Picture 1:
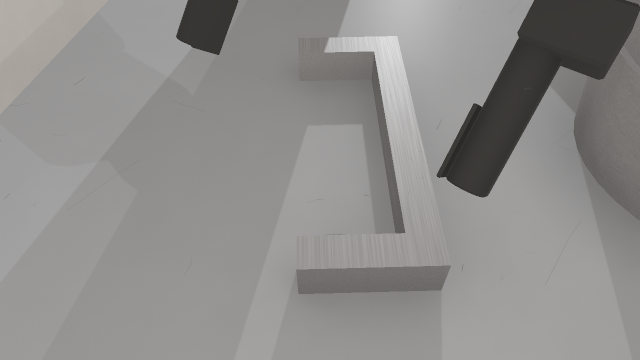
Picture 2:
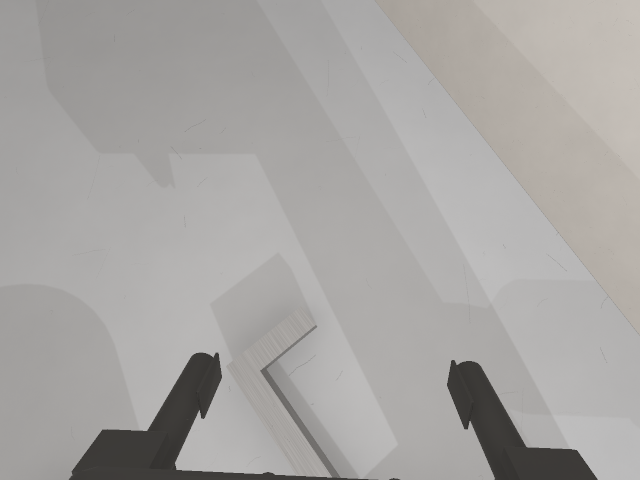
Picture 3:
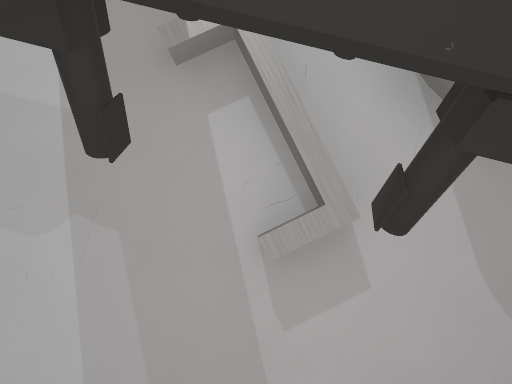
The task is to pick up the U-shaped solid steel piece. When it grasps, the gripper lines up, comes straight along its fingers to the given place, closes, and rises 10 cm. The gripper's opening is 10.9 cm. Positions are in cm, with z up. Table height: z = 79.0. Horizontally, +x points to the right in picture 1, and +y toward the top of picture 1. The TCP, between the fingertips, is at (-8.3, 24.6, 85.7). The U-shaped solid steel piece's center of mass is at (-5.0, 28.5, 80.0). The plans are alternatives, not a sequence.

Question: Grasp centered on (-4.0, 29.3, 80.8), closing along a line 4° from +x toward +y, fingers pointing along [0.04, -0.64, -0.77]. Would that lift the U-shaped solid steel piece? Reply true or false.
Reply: true

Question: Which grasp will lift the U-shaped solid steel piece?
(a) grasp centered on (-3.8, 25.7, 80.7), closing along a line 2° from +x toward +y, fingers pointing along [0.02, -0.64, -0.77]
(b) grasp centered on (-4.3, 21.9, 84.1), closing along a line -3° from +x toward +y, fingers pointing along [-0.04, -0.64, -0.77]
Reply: (a)

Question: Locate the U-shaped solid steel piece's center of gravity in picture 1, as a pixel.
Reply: (379, 140)

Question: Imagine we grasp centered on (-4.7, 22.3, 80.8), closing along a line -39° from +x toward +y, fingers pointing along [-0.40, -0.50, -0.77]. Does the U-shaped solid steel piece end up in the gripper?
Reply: No

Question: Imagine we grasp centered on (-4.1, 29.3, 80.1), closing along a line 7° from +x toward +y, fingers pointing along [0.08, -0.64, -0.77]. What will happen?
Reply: It's held firmly, and lifts cleanly.

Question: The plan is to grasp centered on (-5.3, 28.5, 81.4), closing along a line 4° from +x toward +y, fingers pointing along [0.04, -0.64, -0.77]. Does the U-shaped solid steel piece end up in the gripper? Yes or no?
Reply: Yes

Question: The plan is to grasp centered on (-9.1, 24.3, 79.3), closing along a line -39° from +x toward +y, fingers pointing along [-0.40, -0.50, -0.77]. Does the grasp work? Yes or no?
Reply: No

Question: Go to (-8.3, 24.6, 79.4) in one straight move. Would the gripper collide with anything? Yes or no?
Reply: Yes

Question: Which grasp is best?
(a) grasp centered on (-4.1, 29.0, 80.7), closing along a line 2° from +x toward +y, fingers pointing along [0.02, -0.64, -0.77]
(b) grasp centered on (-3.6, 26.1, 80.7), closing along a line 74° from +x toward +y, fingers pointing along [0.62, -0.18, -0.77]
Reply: (a)

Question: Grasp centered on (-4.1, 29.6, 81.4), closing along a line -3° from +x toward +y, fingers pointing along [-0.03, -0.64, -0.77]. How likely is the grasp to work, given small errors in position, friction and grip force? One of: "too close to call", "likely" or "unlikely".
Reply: too close to call

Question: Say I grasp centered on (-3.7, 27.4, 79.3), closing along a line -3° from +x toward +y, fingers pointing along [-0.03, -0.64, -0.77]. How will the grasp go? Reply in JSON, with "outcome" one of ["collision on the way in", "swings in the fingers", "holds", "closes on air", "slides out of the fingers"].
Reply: {"outcome": "collision on the way in"}

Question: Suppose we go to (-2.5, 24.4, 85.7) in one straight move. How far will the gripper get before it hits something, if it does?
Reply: All the way

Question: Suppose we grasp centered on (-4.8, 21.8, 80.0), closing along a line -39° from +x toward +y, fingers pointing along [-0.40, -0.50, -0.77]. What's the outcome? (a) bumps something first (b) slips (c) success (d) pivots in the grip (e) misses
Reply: d
